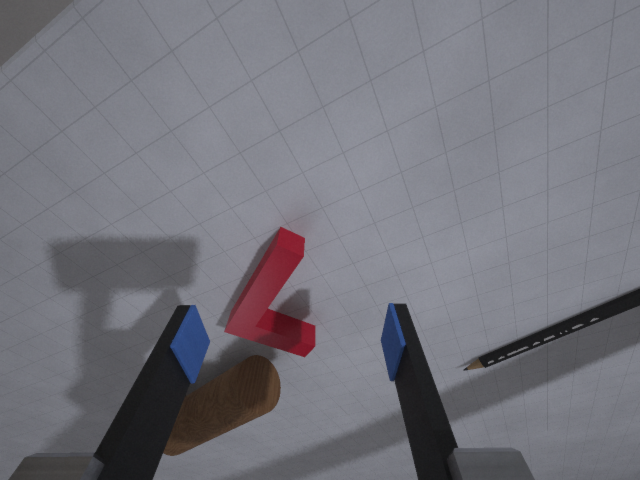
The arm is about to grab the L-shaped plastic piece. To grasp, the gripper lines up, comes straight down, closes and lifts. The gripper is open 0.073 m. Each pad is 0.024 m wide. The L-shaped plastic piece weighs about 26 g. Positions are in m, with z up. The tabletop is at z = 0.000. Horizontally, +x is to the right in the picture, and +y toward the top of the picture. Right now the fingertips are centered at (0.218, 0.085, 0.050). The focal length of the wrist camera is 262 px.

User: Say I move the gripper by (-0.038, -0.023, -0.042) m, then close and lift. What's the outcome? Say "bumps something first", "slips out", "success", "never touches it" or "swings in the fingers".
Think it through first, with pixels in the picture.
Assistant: Open fingertips: (174, 289) and (299, 288)
Their height above the table: 0.008 m
Way in: clear.
The fingers overlap it by 0.009 m from their tips.
Width at the pads: 0.020 m
Once gripped, the pads press on it head-on.
Weight: about 26 g
Center of mass: (269, 305), 0.014 m horizontally from the middle of where it's gripped
The pads can hold that.
Answer: success

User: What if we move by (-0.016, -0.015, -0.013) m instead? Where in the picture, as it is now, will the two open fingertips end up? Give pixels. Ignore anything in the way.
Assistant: (187, 322) and (340, 321)

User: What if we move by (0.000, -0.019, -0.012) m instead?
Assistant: (222, 328) and (373, 326)
